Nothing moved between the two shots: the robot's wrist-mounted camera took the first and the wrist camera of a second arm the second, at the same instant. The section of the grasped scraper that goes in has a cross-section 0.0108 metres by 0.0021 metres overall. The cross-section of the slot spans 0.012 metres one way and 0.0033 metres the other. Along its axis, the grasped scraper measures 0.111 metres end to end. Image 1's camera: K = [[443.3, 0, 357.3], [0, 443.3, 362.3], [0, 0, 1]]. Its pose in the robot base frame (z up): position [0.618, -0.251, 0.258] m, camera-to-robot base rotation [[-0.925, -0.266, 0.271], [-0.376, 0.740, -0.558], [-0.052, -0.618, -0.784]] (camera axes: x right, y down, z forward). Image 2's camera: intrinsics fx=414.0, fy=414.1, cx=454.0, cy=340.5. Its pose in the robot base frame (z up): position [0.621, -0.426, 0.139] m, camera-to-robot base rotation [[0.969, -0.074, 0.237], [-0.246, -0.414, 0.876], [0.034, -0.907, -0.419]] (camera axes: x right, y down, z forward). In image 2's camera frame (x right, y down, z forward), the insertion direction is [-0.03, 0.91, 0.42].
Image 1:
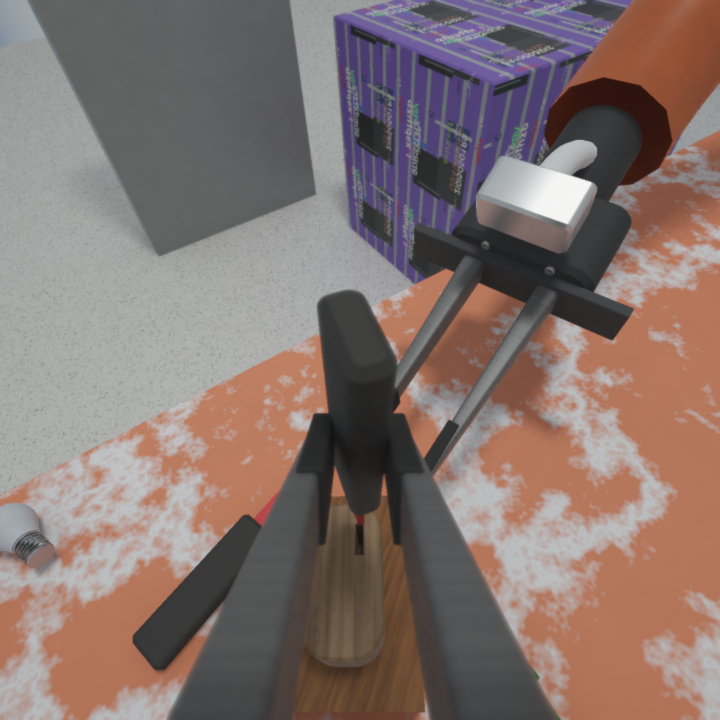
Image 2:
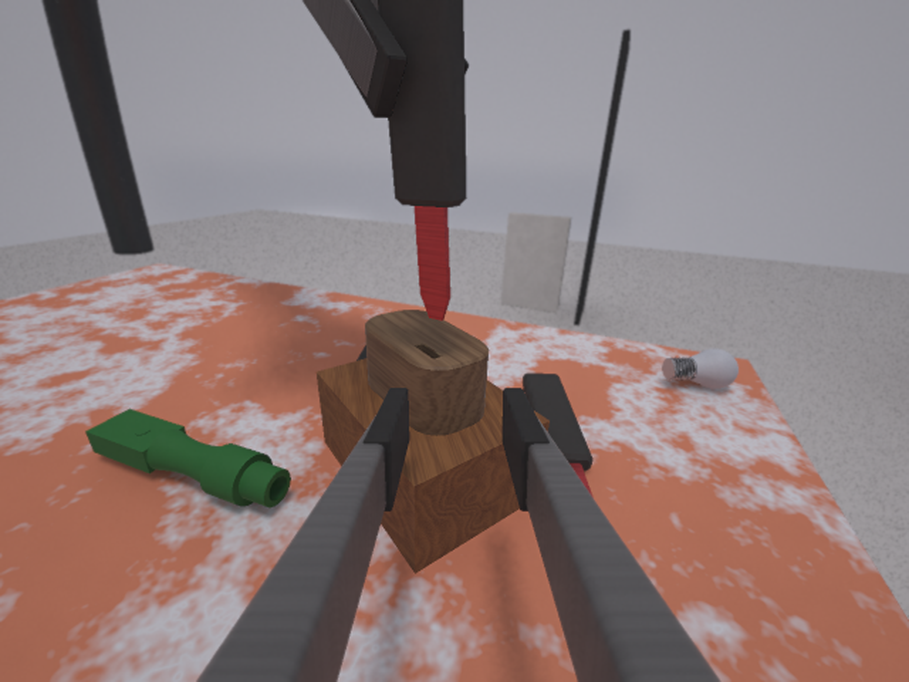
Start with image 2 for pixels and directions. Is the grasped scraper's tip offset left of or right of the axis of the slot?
Right
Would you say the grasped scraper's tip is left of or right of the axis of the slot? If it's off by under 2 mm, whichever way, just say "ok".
Right
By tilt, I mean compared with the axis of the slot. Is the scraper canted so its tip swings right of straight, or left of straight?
Right
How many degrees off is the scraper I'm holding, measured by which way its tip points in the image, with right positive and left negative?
4°
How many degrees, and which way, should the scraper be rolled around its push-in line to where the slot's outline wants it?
20° clockwise.
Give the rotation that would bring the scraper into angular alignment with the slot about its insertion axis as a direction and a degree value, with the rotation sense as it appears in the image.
clockwise 20 deg
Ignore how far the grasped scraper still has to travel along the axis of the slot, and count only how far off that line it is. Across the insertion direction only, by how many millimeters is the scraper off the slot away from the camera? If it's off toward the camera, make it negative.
-3.3 mm
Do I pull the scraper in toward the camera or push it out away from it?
Push it out away from the camera, 3.3 mm.
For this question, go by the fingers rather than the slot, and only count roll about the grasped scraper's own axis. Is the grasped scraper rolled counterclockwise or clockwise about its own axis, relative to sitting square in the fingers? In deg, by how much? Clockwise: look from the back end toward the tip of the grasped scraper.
Counterclockwise, 20°
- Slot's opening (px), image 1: (359, 538)
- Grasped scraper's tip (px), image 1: (356, 516)
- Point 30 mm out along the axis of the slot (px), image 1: (355, 512)
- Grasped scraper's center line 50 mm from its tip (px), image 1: (356, 463)
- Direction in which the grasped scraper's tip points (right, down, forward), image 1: [0.00, 0.59, 0.81]
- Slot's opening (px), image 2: (428, 350)
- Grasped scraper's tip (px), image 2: (436, 318)
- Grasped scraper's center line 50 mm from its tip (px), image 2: (427, 151)
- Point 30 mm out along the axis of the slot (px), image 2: (428, 265)
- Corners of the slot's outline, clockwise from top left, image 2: (414, 345), (422, 343), (441, 356), (433, 358)
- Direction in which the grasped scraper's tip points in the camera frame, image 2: [0.03, 0.91, 0.42]
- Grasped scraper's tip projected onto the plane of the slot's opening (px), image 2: (435, 355)
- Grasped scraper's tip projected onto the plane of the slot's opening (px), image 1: (358, 528)
